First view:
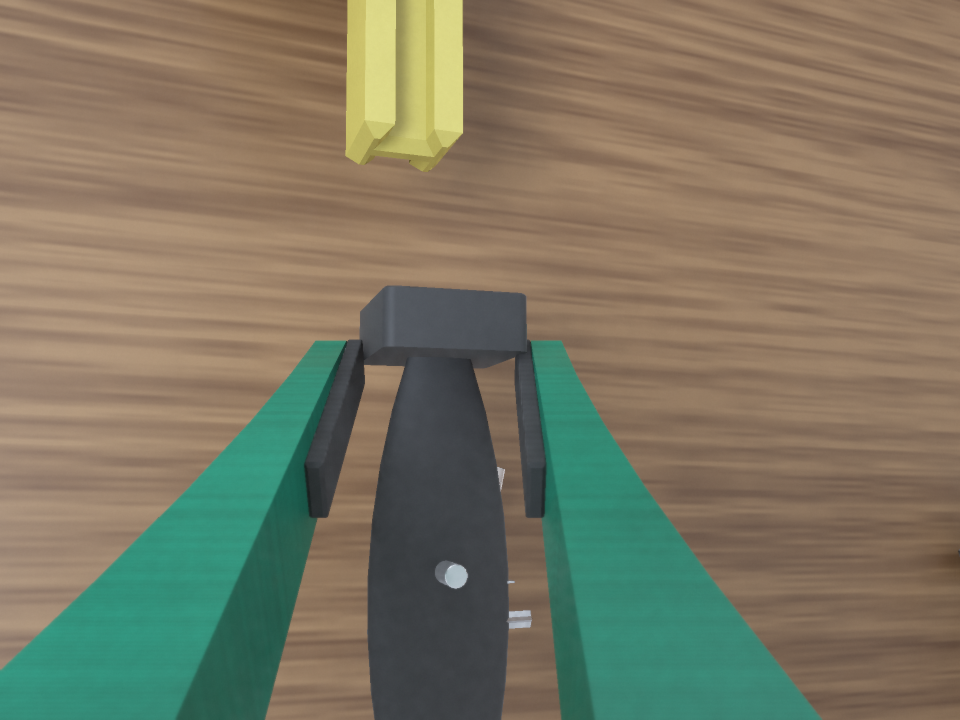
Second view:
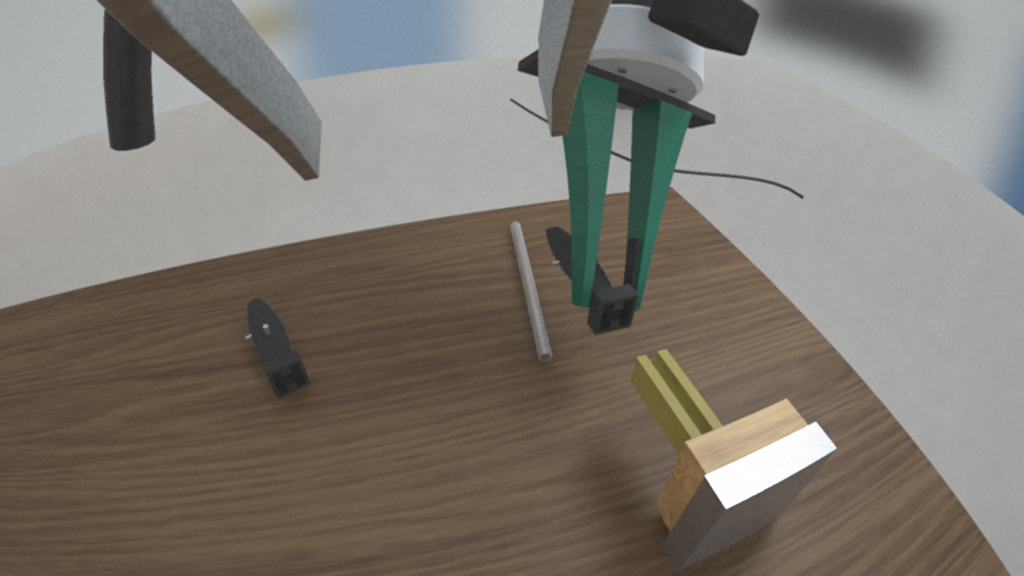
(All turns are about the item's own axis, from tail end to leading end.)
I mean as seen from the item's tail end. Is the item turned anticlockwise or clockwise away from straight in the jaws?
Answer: clockwise
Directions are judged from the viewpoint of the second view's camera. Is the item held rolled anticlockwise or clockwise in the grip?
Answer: anticlockwise
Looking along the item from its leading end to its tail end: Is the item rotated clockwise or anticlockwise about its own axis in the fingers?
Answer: anticlockwise
